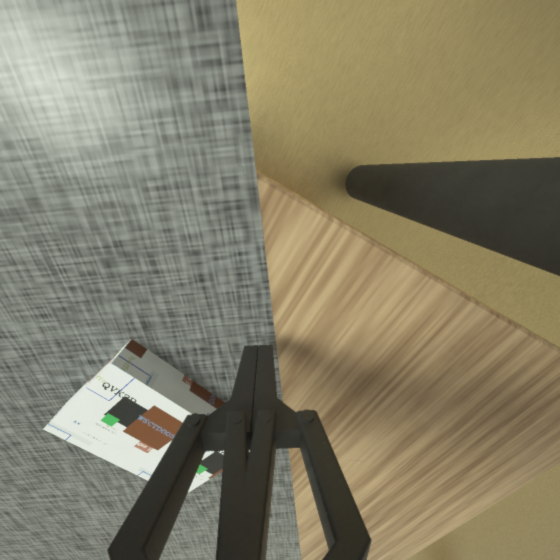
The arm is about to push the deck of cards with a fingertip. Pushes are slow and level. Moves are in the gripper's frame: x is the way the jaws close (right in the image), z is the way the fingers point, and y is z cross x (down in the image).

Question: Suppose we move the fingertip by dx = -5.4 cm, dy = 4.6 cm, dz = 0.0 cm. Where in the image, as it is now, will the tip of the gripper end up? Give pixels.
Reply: [172, 416]

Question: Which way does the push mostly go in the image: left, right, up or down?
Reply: left

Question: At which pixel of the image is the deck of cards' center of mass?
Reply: [159, 425]

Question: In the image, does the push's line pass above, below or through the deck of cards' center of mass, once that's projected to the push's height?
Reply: Through it

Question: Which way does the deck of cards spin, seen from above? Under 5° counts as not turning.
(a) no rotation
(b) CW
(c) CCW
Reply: a

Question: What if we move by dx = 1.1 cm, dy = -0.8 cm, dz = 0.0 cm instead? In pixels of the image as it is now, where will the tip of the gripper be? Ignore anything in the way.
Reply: [278, 340]
